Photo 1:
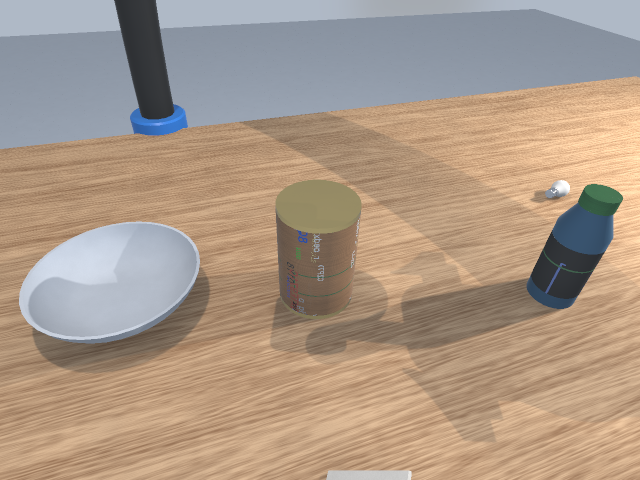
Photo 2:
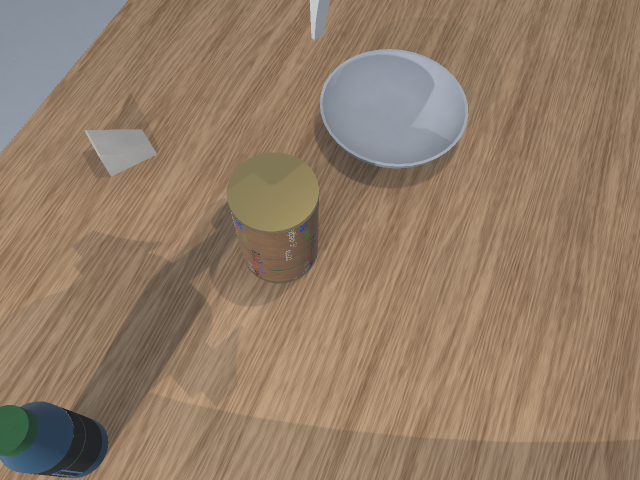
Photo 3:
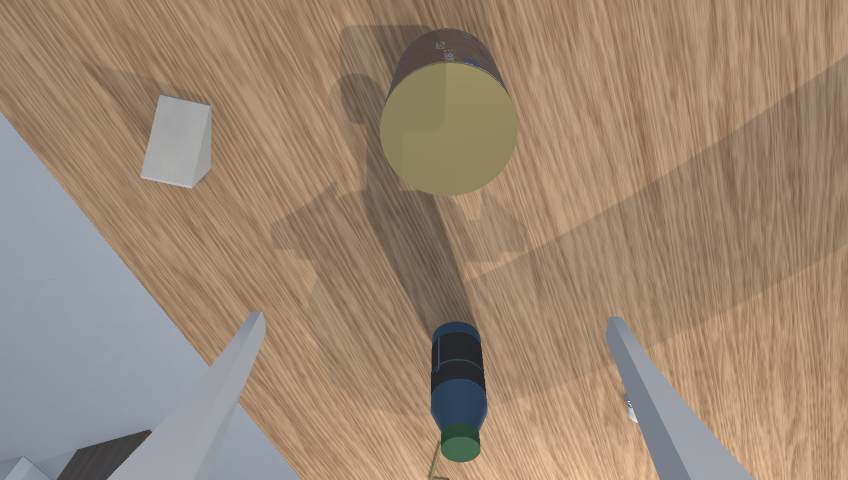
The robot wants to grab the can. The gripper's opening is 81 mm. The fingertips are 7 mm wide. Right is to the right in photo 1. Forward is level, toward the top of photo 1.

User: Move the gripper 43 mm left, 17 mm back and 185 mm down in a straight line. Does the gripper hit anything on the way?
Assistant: No
